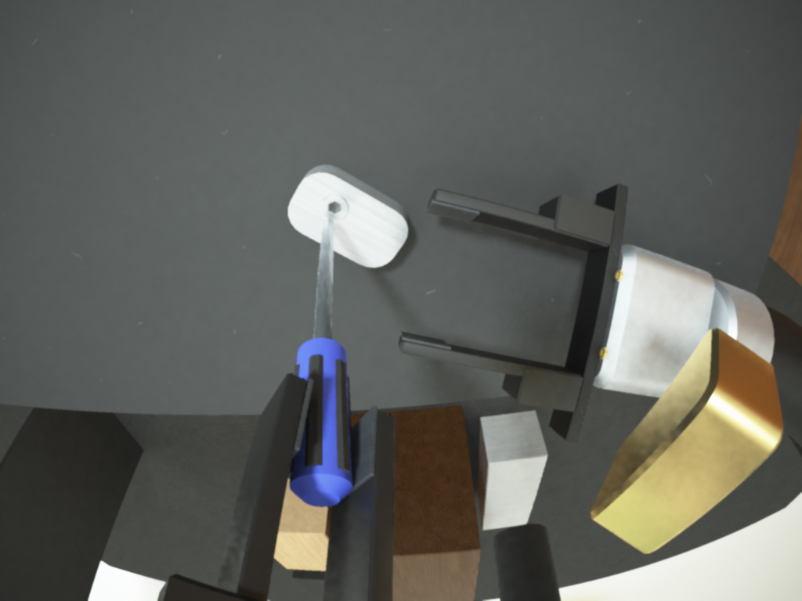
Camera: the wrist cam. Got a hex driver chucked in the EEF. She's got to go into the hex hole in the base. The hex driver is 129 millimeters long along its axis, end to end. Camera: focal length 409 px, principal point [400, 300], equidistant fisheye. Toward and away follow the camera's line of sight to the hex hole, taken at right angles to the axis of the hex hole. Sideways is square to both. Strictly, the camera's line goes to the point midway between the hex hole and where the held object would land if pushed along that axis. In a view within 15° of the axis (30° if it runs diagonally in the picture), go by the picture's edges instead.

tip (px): [328, 223]
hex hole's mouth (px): [334, 208]
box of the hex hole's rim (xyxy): [328, 202, 340, 214]
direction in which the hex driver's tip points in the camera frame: [-0.12, -0.62, 0.78]
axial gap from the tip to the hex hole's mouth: 4.8 mm
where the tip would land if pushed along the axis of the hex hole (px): [330, 218]
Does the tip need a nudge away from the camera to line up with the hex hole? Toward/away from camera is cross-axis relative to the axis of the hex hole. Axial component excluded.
no
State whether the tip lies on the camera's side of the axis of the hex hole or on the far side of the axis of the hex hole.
far side
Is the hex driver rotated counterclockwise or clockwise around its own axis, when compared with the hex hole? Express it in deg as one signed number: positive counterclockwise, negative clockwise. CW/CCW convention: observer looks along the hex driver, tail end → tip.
0
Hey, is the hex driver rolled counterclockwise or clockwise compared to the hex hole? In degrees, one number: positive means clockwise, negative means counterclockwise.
0
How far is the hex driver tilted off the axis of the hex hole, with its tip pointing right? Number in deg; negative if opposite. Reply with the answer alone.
-7
